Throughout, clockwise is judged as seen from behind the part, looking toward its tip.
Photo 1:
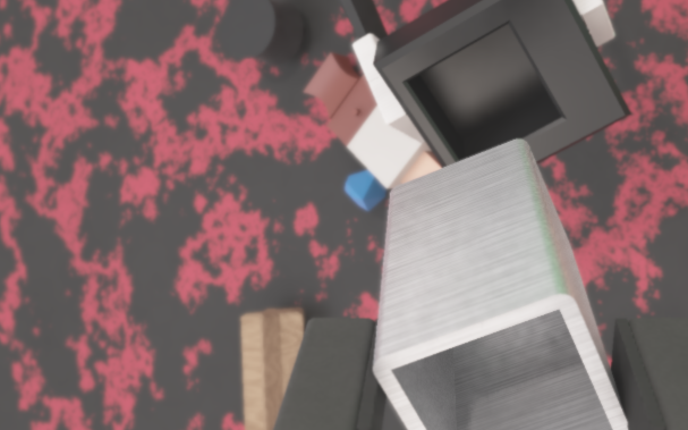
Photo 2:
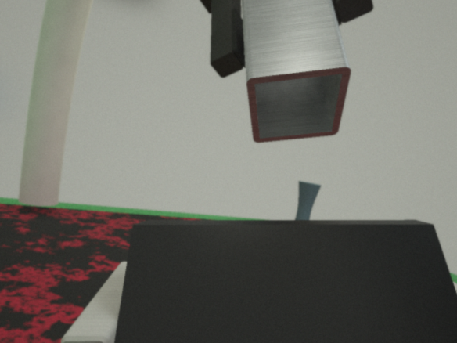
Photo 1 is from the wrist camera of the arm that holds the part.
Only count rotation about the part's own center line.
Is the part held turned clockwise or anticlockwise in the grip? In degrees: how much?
23° anticlockwise
